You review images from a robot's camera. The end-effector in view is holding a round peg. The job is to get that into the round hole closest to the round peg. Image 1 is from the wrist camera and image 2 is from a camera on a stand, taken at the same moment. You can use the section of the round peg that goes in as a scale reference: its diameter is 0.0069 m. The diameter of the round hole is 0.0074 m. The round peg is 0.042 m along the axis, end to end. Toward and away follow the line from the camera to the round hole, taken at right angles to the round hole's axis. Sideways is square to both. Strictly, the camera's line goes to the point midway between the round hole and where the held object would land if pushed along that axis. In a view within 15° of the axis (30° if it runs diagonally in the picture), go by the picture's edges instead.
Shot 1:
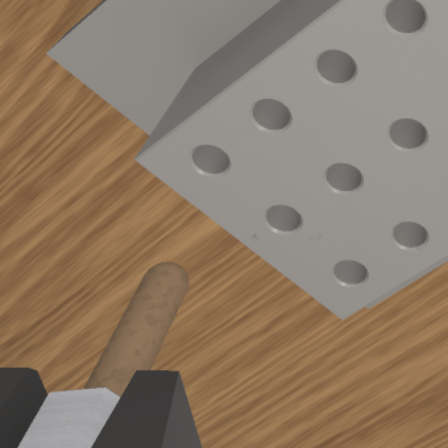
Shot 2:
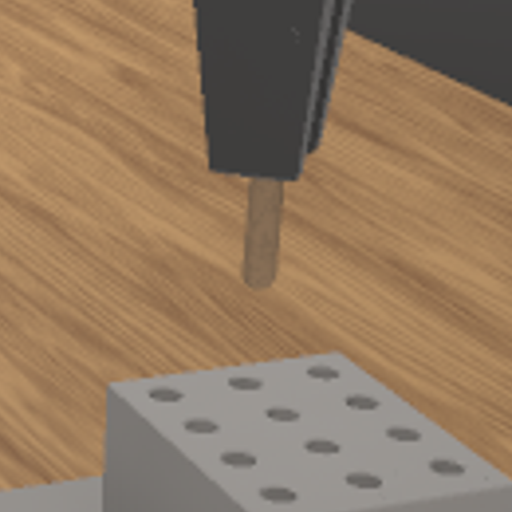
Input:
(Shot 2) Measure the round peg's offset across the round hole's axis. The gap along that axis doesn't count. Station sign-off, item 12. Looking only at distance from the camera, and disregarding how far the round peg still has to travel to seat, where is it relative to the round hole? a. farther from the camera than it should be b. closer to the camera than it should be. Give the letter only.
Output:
b

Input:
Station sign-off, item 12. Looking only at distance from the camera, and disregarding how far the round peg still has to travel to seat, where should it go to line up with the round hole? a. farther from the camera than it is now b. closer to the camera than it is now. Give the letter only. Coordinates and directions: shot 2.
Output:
a

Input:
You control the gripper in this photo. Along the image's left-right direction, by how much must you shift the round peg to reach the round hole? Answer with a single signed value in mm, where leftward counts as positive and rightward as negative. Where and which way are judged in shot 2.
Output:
+1.1 mm
